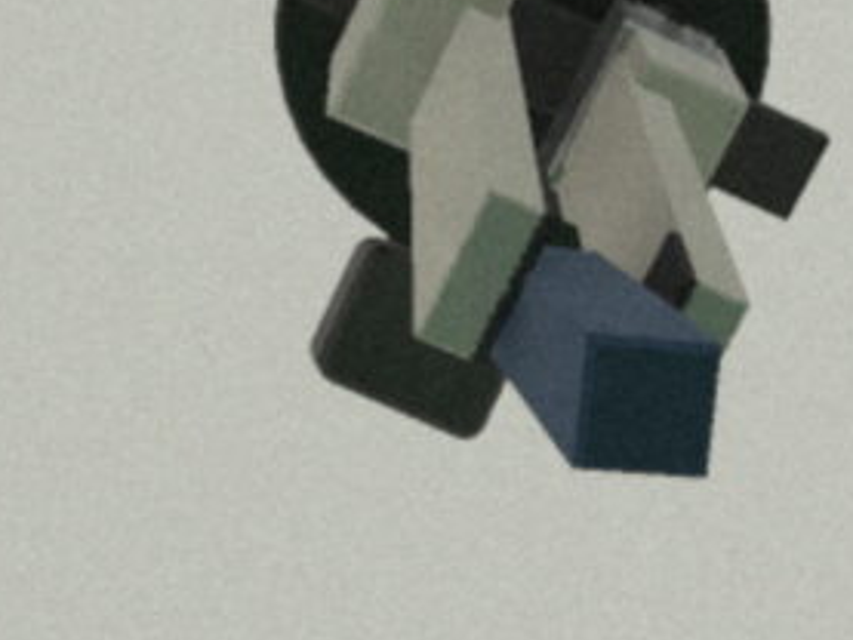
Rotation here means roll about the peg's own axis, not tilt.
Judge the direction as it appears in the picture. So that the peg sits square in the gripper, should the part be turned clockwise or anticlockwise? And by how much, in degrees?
Clockwise, 18°
